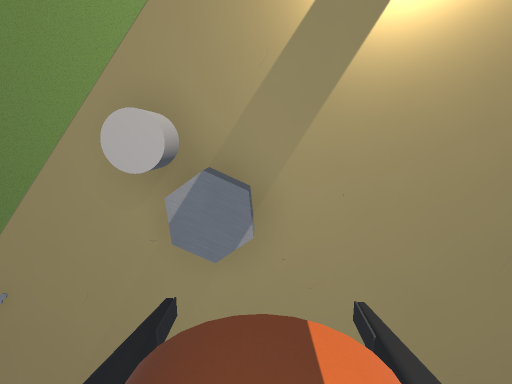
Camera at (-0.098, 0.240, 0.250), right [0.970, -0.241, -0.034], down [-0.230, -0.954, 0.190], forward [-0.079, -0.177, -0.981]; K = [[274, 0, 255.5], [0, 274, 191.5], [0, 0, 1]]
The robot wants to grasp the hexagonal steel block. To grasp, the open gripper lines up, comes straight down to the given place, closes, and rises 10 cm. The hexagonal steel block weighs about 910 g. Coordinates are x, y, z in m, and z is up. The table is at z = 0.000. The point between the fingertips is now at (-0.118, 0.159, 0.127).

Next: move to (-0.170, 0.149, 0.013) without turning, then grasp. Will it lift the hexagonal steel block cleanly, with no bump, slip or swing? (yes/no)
no
